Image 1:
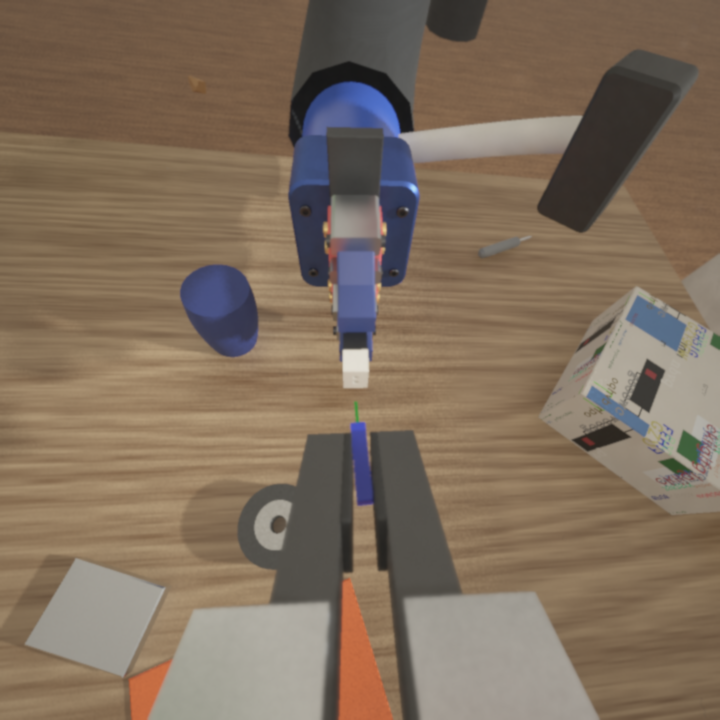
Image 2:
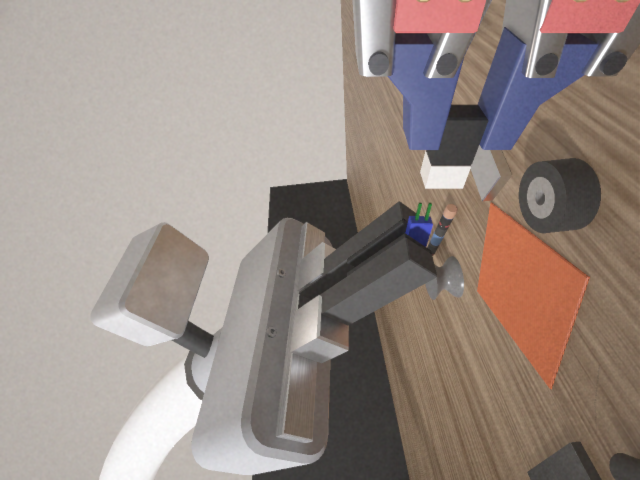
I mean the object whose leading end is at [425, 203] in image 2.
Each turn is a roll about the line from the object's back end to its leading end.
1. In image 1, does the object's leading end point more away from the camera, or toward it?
Away
